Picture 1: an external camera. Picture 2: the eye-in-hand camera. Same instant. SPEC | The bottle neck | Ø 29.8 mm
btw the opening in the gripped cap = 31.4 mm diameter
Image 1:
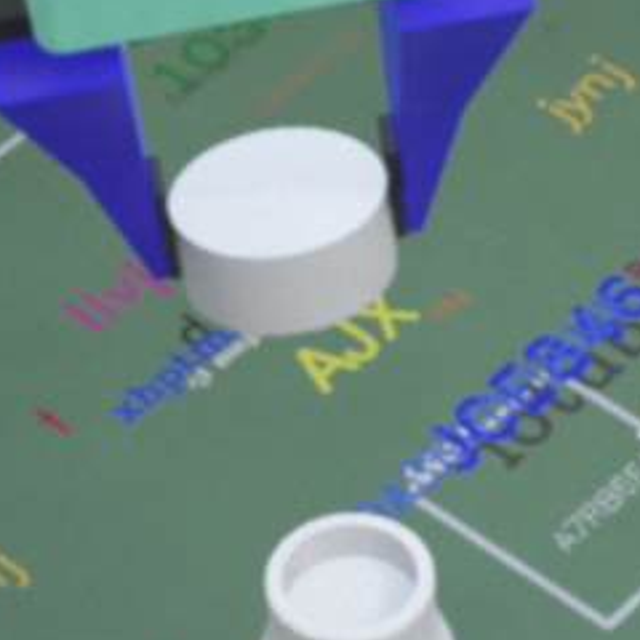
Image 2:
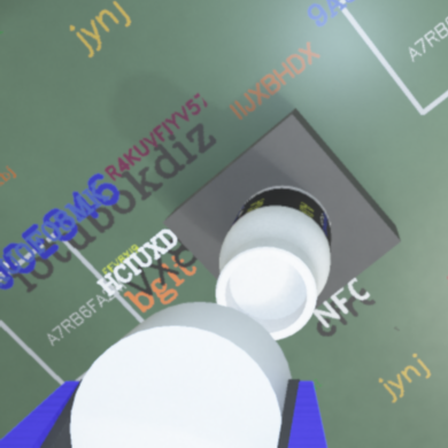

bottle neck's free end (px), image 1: [349, 576]
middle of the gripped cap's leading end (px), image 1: [290, 270]
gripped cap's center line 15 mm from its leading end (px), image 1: [277, 193]
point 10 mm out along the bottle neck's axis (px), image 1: [346, 539]
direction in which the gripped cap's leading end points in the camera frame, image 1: [0.10, 0.70, 0.71]
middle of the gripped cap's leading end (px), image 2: [201, 392]
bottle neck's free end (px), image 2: [266, 295]
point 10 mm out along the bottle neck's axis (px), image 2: [262, 309]
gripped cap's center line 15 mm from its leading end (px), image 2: [176, 429]
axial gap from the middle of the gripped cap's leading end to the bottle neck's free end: 67.2 mm
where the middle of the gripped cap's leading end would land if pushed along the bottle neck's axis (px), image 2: [249, 264]
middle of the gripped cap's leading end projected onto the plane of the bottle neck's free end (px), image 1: [315, 538]
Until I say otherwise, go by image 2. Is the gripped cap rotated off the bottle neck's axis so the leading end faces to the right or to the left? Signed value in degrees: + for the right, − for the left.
6
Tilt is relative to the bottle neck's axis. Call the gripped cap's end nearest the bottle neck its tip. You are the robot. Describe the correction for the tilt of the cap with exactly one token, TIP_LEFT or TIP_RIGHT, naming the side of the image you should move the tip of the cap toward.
TIP_LEFT
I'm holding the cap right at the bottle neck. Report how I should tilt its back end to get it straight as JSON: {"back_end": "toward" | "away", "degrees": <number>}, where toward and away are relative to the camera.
{"back_end": "away", "degrees": 8}
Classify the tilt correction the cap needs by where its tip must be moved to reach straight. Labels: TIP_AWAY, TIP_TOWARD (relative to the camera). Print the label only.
TIP_TOWARD
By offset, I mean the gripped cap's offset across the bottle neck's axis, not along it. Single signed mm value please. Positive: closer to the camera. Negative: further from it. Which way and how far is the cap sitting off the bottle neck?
7.9
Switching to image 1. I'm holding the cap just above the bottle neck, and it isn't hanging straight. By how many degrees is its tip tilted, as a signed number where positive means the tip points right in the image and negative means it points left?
4°
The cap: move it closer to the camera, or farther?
Closer
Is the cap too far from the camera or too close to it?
Too far from the camera, by 9.4 mm.
